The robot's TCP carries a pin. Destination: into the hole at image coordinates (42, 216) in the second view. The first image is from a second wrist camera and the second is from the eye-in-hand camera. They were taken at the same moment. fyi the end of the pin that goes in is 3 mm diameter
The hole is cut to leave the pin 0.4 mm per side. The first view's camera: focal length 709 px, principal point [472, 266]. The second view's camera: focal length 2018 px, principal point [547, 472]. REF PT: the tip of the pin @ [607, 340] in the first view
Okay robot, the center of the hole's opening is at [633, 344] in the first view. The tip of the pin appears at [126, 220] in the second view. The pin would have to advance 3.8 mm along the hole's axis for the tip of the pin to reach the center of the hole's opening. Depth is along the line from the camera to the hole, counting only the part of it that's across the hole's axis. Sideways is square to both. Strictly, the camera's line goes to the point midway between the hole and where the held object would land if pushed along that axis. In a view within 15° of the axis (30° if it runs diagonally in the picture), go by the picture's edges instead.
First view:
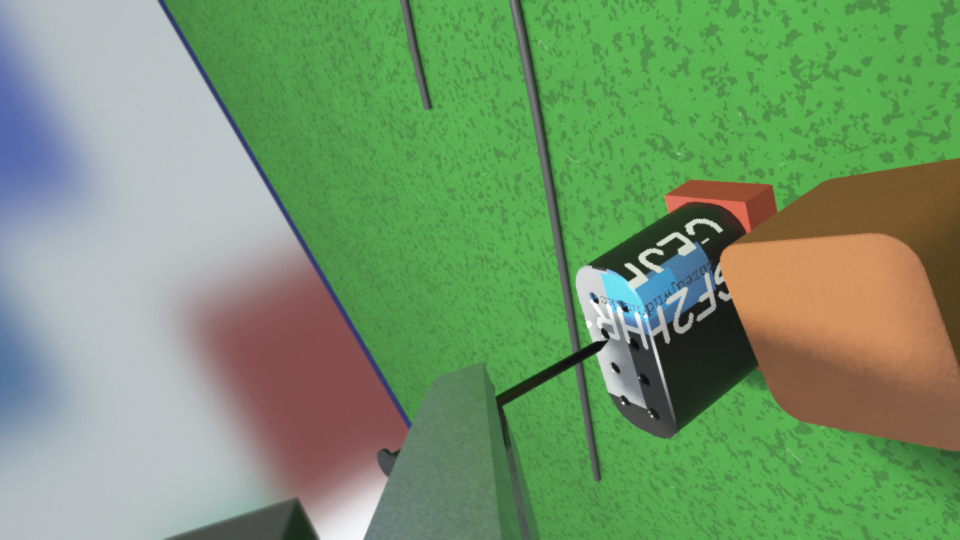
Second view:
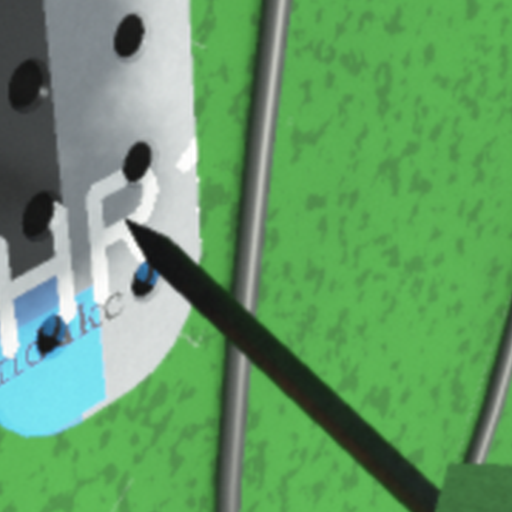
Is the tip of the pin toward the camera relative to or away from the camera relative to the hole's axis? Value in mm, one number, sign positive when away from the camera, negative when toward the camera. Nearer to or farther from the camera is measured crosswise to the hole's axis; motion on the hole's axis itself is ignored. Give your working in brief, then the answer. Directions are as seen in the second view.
The second view: tip at [126, 220], hole at [42, 216]
The first view: tip at [607, 340], hole at [633, 344]
Let g be the gap along the axis, d the offset away from the second view's camera, and s the offset downward in the second view
s ≈ -2.6 mm
In the second view it looks 6.6 mm out along the axis: 0.77 g + 0.64 d + 0.01 s = 6.6
In the first view it looks -5.0 mm across the axis (down is positive): -0.97 d - 0.24 s = -5.0
Solving: g = 3.8 mm, d = 5.8 mm
=> 5.8
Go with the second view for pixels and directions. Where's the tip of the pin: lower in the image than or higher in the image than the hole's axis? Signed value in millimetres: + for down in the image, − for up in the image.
-2.6
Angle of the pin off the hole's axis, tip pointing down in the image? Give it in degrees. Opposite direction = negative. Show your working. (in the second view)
Tip at [126, 220]
30 mm back along its center line: [346, 427]
If it were straight, that would be at [400, 340]
The difference has a component of 101.7 px down in the image
At about 12.24 px/mm, that's 101.7 / 12.24 = 8.3 mm
Its back end leans asin(8.3 / 30) = 16° that way, so its tip points up in the image
=> -16
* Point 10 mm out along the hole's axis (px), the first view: [608, 362]
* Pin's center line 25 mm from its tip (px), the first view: [549, 373]
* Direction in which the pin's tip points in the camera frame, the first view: [0.74, -0.28, 0.62]
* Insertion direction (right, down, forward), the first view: [0.79, -0.45, 0.40]
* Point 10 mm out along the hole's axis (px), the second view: [129, 255]
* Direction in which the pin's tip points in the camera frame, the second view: [-0.68, -0.62, 0.39]
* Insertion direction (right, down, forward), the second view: [-0.83, -0.38, 0.41]
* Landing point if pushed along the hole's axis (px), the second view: [94, 206]
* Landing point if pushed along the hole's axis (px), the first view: [617, 334]
